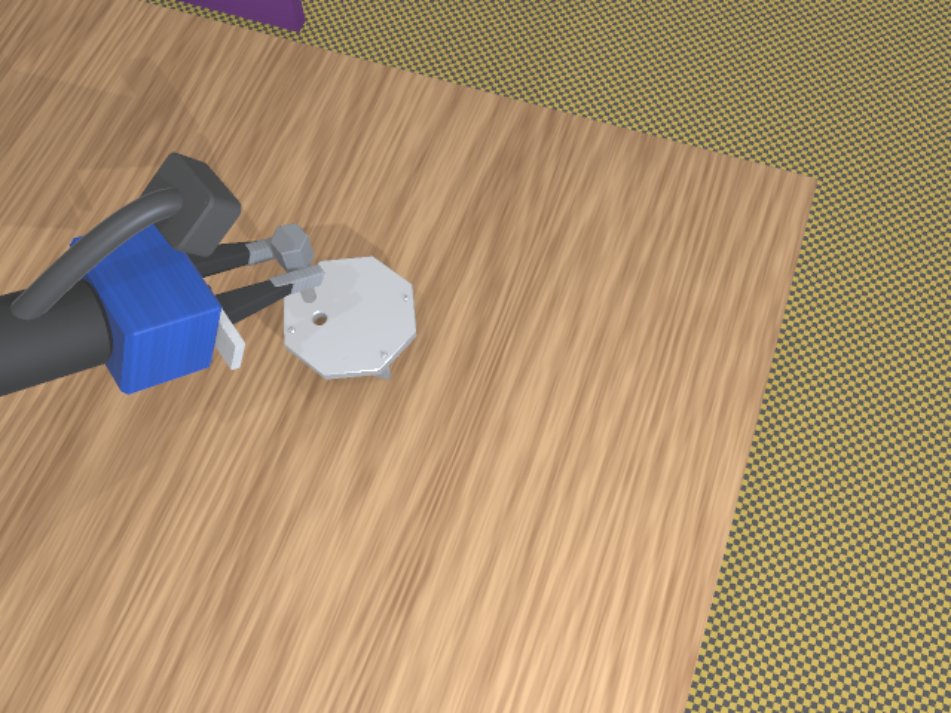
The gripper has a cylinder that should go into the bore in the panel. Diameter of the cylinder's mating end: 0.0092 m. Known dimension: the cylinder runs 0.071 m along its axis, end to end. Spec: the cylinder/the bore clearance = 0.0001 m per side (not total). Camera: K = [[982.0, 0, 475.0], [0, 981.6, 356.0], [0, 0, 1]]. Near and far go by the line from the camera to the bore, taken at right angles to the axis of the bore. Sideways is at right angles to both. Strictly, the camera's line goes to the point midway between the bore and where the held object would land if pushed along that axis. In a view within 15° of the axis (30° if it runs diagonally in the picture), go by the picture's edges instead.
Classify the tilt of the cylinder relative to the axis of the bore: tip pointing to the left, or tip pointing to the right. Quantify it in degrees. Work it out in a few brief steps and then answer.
Tip at (309, 297)
50 mm back along its center line: (295, 256)
If it were straight, that would be at (294, 255)
The difference has a component of 0.0 px to the right
At about 1.69 px/mm, that's 0.0 / 1.69 = 0.0 mm
Its top leans asin(0.0 / 50) = 0° that way
Answer: 0°
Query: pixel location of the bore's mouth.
(319, 318)
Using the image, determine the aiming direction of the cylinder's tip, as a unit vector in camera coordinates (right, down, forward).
[0.02, 0.43, 0.90]
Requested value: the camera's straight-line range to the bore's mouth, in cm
66.1 cm
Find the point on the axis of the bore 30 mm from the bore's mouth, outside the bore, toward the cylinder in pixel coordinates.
(311, 295)
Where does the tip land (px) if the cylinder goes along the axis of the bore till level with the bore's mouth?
(316, 315)
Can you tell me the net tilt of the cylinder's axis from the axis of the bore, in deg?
1
